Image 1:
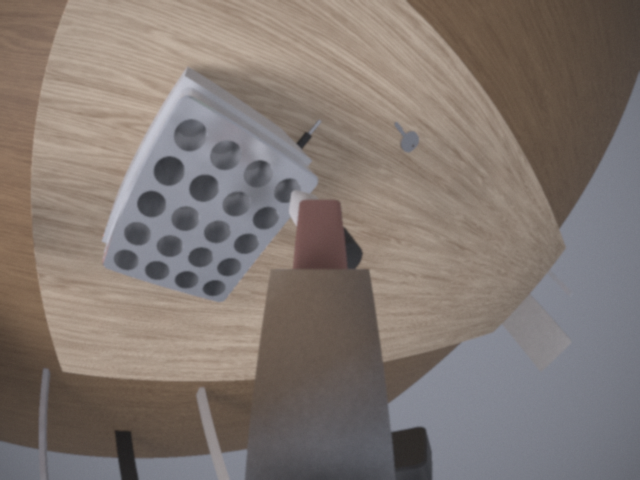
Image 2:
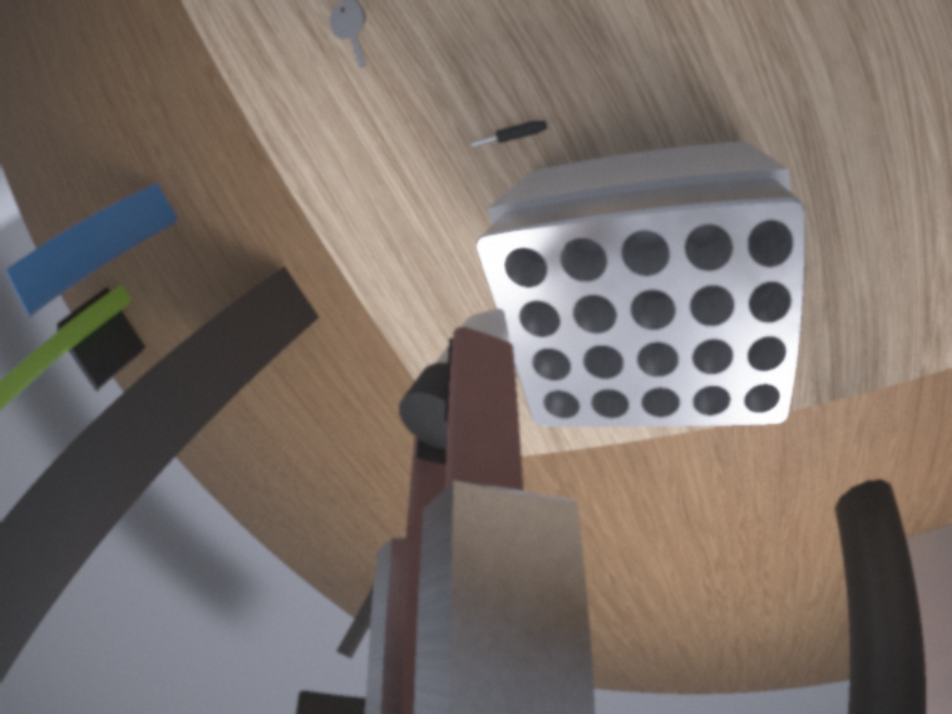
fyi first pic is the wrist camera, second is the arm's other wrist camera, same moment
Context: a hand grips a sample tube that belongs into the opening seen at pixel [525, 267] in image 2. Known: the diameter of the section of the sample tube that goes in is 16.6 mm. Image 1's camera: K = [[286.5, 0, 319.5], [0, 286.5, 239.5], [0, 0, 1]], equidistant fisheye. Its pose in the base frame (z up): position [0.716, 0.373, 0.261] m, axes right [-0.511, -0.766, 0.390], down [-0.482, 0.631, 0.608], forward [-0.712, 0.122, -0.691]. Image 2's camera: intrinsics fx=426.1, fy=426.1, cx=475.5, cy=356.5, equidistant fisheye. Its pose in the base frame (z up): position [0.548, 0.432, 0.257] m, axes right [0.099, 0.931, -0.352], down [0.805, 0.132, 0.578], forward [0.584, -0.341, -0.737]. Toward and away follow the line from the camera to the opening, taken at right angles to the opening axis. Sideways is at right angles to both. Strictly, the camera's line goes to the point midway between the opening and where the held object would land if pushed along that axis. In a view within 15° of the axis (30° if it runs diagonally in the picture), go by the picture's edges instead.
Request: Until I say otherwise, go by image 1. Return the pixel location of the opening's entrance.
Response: [287, 190]
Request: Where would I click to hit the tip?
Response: [295, 193]
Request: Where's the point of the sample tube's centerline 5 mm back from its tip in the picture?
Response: [298, 197]
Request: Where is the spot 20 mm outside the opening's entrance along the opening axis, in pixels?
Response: [298, 207]
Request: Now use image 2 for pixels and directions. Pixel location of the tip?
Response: [499, 312]
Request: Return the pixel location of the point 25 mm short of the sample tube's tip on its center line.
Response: [475, 352]
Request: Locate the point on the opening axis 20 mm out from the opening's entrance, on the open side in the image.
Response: [510, 291]
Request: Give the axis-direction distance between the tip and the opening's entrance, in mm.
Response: 20.0 mm
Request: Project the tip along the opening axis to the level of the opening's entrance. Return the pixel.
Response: [515, 287]
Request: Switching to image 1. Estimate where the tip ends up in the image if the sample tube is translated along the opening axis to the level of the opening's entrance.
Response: [284, 177]
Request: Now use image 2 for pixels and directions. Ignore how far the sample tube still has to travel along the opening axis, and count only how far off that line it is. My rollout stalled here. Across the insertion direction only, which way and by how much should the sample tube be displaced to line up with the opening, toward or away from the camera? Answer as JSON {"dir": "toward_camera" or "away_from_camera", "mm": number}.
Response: {"dir": "toward_camera", "mm": 10.0}
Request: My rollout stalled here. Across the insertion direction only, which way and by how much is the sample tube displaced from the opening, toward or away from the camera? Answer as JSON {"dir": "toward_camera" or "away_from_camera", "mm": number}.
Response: {"dir": "away_from_camera", "mm": 10.0}
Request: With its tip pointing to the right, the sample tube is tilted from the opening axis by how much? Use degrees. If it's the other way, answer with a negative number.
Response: 0
